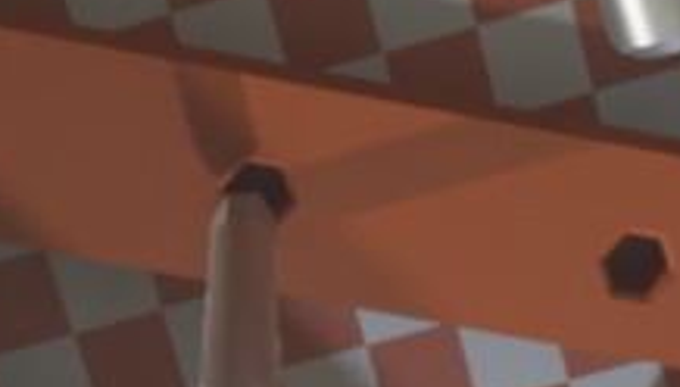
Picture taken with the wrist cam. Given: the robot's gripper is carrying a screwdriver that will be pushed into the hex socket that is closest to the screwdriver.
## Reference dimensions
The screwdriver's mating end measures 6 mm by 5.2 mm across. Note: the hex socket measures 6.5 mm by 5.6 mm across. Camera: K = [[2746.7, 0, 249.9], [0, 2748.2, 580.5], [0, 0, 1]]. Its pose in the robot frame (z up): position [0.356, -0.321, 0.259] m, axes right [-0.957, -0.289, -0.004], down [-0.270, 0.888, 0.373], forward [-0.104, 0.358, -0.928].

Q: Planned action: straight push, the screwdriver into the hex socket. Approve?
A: No. Turn the screwdriver 11° clockwise, as seen from its tail end. Shift the screwdriver 1.2 mm to the right and 1.8 mm toward the top of the picture. Then slide it straight in.
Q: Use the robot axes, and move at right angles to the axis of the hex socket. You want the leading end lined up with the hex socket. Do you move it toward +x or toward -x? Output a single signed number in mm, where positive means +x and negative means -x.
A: -0.7
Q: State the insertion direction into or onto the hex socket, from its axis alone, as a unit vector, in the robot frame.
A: [0.00, 0.00, -1.00]
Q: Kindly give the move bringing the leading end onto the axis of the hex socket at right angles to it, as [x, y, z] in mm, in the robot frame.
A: [-0.7, -2.0, 0.0]
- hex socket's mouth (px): (257, 195)
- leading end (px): (244, 220)
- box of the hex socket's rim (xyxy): [224, 163, 290, 226]
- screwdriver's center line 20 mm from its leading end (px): (242, 279)
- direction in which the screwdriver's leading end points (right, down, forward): [0.00, -0.37, 0.93]
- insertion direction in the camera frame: [0.00, -0.37, 0.93]
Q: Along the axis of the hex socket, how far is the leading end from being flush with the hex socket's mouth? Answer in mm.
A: Can't tell exactly from nearly end-on: about 0 to 10 mm. A look from the side would help.
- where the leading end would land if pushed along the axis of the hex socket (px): (244, 213)
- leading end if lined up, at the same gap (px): (257, 202)
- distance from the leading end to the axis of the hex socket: 2.1 mm
